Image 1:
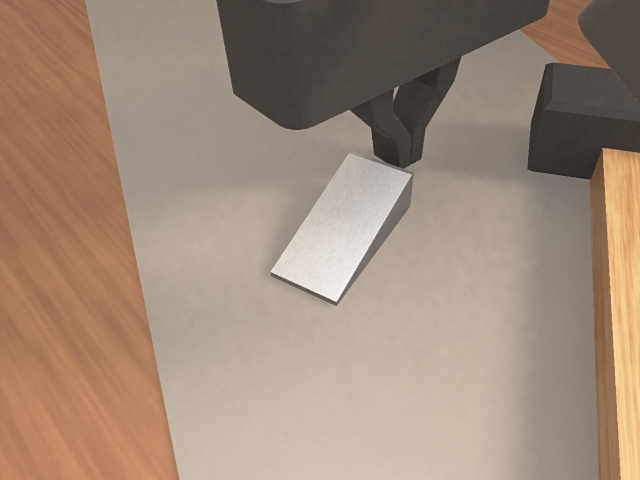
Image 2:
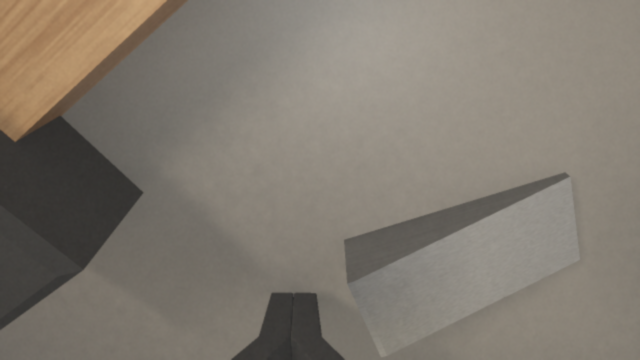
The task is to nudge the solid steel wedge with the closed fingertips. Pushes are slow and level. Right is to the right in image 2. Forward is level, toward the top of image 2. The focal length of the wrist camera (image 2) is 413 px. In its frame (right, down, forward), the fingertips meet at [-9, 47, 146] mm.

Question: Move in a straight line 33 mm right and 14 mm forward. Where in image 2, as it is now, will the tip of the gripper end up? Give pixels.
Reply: [392, 282]

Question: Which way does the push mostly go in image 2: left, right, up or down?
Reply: right

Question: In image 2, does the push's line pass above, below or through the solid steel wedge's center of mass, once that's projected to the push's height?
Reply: Through it

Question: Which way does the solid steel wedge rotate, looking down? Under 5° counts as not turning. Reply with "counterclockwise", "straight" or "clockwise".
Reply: straight
